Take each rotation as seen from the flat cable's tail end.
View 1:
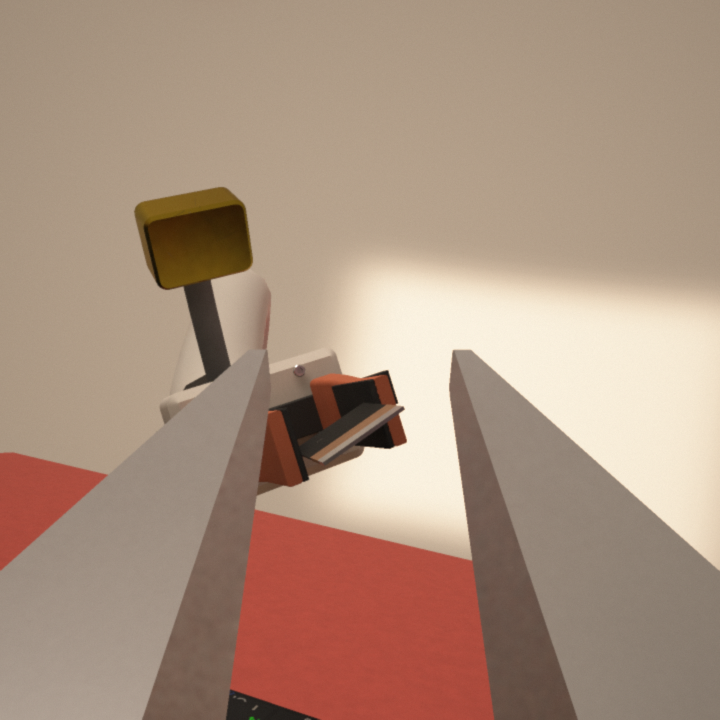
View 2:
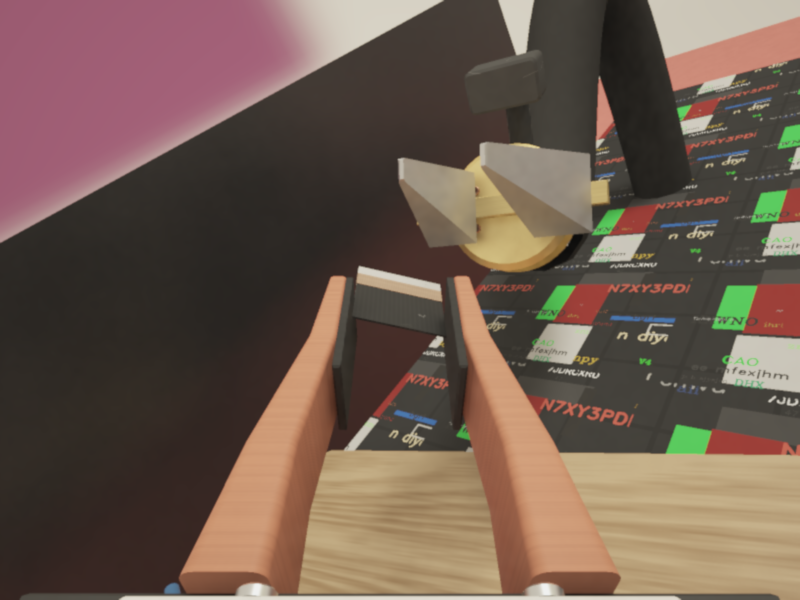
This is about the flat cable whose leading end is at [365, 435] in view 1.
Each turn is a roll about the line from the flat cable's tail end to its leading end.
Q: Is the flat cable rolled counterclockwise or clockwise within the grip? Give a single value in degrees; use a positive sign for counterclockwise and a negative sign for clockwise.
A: -15

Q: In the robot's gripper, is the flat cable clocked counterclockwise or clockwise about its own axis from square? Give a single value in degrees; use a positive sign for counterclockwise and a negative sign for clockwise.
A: -15
